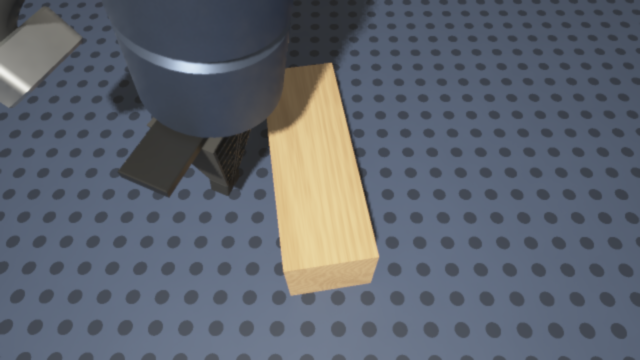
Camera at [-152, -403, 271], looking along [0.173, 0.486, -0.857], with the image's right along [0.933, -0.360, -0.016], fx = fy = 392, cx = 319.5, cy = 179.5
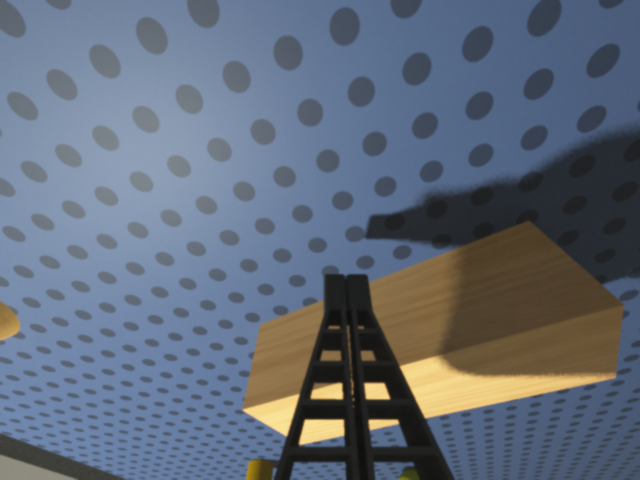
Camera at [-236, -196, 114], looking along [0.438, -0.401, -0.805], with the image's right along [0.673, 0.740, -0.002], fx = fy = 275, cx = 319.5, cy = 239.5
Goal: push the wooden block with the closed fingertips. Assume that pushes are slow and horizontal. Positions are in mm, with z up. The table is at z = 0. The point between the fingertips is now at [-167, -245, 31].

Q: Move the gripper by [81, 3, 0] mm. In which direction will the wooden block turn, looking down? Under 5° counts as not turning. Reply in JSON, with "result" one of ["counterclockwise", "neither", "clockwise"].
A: {"result": "clockwise"}

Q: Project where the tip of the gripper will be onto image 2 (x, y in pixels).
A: [443, 358]

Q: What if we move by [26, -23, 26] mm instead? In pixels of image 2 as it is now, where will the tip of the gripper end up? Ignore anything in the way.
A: [346, 386]

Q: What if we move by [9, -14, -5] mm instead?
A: [333, 299]
